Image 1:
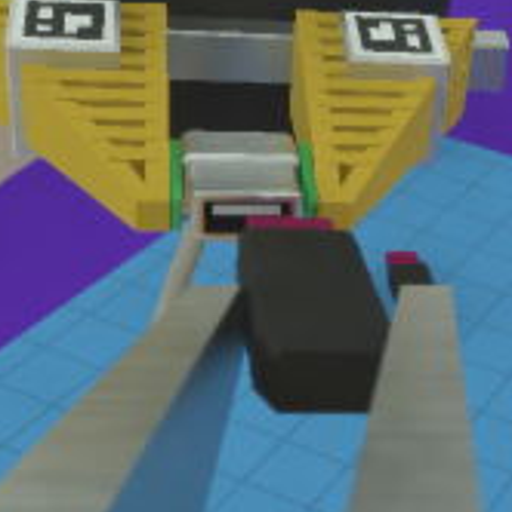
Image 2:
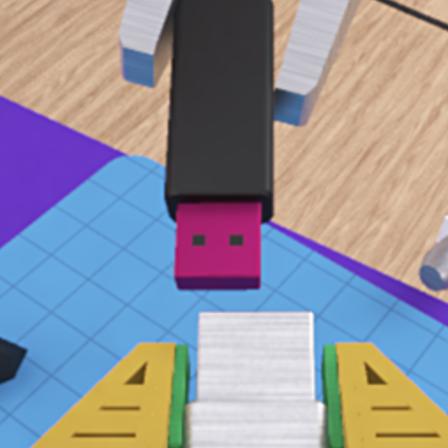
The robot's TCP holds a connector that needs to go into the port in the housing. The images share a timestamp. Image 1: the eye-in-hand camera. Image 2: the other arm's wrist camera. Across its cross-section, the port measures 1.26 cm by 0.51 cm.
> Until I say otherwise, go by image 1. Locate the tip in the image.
[288, 231]

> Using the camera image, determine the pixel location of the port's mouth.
[247, 217]

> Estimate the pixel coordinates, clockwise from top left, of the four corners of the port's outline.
[203, 200], [291, 202], [290, 234], [202, 233]

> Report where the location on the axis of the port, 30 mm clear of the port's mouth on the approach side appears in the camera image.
[263, 299]

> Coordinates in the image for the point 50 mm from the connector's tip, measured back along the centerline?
[327, 371]

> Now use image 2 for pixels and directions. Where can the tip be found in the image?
[217, 284]

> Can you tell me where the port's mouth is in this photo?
[255, 322]

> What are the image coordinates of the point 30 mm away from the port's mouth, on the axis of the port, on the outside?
[255, 146]

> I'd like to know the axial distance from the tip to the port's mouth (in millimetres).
6 mm

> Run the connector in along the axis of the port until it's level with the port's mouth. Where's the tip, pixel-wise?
[216, 322]

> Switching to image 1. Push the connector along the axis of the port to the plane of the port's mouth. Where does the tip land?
[284, 217]

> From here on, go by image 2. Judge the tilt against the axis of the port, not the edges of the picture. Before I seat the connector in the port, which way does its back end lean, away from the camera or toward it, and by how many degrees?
Toward the camera, by 3 degrees.

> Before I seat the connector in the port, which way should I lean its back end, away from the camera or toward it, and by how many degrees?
Away from the camera, by 3 degrees.

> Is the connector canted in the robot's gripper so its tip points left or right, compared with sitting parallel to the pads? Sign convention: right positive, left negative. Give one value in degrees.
13

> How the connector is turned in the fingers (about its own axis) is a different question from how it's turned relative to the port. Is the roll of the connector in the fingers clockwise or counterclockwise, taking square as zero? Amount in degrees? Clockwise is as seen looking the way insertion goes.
clockwise, 7°
